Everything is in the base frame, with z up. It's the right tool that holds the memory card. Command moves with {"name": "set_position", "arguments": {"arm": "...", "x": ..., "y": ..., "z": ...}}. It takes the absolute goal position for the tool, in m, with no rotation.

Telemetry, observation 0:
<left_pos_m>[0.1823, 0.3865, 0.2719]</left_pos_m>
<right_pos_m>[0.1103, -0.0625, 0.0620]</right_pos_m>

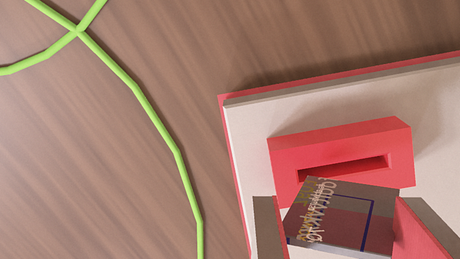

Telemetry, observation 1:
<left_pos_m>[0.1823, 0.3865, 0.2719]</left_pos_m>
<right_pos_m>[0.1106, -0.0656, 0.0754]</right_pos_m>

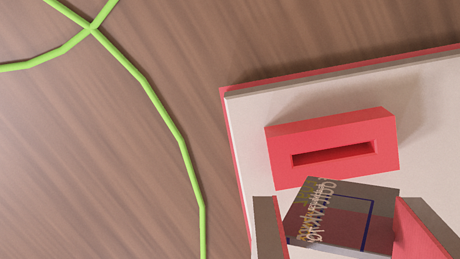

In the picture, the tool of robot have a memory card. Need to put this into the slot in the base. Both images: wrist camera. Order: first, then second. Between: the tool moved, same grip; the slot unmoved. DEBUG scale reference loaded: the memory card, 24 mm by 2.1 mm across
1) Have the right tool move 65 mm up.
{"name": "set_position", "arguments": {"arm": "right", "x": 0.1106, "y": -0.0656, "z": 0.1404}}
